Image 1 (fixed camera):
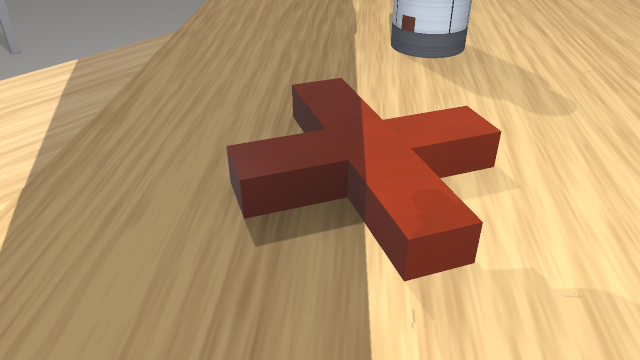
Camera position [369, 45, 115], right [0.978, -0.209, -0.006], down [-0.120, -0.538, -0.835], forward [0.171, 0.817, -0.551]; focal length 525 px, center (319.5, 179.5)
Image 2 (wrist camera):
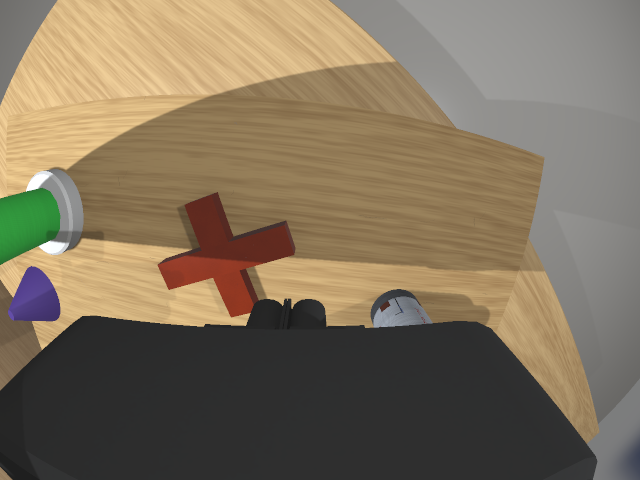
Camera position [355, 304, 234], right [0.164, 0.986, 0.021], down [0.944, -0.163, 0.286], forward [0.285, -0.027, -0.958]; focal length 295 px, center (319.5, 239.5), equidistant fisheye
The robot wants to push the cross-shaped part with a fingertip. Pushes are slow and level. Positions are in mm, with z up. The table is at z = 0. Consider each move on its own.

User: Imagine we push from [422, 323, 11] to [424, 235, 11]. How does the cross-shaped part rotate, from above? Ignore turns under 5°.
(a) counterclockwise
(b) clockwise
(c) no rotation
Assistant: c

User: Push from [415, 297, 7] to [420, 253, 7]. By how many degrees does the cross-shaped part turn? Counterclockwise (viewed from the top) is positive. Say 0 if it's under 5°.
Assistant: 0
